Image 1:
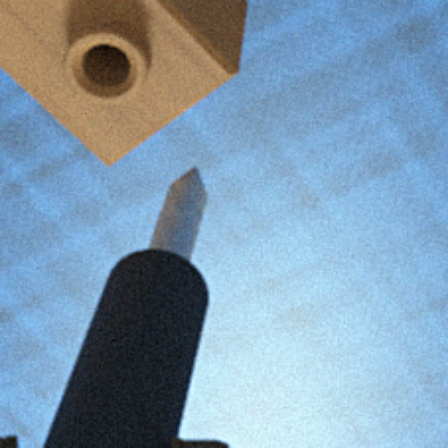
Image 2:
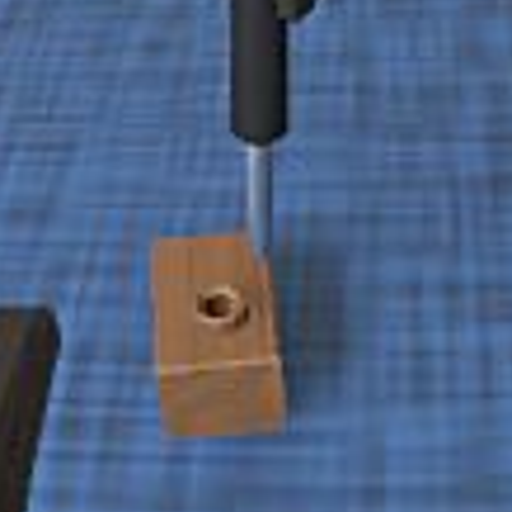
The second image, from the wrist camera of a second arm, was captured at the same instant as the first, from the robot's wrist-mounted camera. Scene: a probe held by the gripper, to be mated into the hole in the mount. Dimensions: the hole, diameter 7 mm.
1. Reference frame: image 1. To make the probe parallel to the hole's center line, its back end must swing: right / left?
right
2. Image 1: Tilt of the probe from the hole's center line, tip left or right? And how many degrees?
4° right
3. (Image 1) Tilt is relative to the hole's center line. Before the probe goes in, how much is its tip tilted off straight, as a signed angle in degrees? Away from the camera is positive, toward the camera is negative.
+9°
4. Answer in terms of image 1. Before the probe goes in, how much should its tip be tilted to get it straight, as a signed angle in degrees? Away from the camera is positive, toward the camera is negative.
-9°
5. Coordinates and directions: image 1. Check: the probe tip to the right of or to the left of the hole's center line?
right
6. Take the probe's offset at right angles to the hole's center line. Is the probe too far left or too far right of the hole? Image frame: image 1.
right
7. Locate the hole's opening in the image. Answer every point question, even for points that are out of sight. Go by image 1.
(104, 69)
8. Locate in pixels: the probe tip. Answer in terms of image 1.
(195, 169)
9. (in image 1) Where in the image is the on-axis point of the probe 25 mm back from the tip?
(164, 270)
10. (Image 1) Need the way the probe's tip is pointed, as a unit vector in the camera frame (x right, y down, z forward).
[0.21, -0.47, 0.86]
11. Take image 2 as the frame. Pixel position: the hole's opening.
(218, 302)
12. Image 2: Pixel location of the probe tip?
(259, 262)
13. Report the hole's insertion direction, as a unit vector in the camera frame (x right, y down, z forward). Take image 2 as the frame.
[0.04, 0.82, 0.57]
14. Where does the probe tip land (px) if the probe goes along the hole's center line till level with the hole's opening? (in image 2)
(267, 335)
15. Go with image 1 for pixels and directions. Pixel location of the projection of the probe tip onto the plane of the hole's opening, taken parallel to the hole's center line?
(209, 85)
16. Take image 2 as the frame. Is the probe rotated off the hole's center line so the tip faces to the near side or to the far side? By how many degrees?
8° to the near side
